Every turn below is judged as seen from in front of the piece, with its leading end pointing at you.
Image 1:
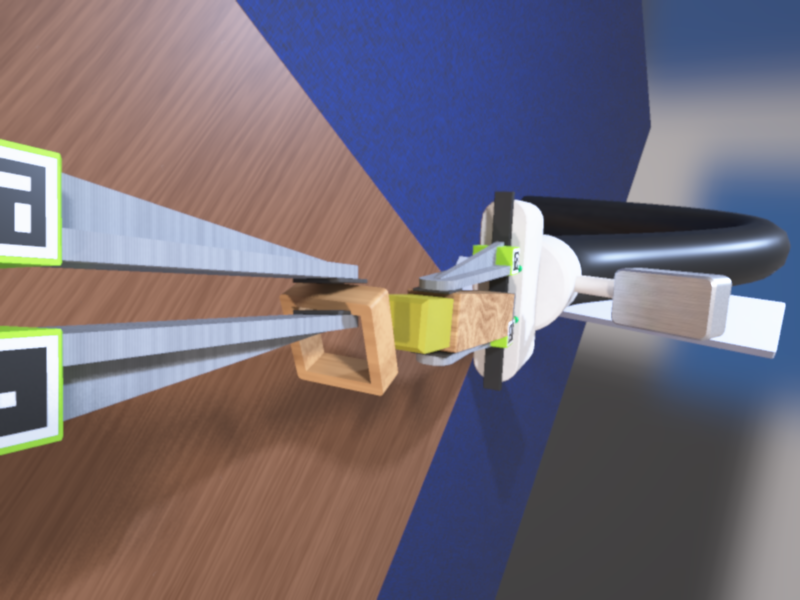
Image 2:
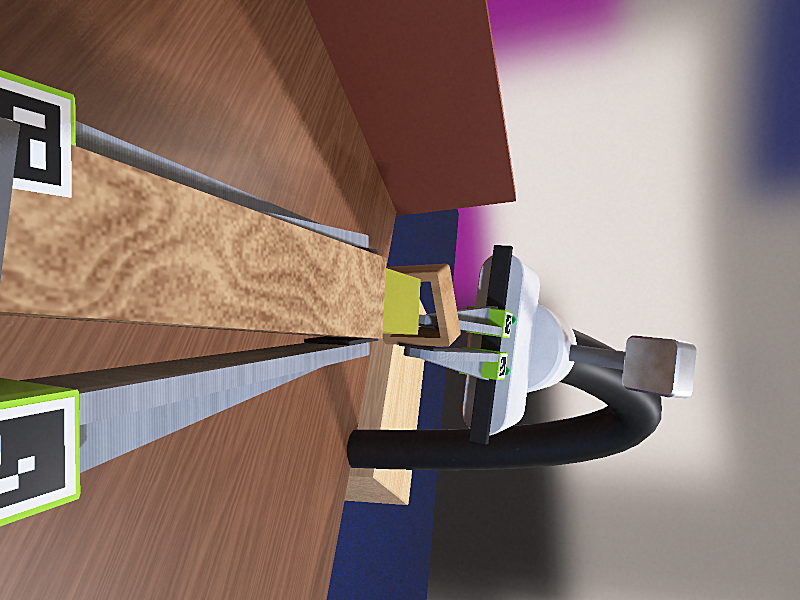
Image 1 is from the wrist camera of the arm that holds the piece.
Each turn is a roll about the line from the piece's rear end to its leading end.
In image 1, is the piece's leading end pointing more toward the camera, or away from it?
away
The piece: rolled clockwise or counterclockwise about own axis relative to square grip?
counterclockwise
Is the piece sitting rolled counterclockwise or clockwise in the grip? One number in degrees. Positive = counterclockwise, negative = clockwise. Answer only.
7
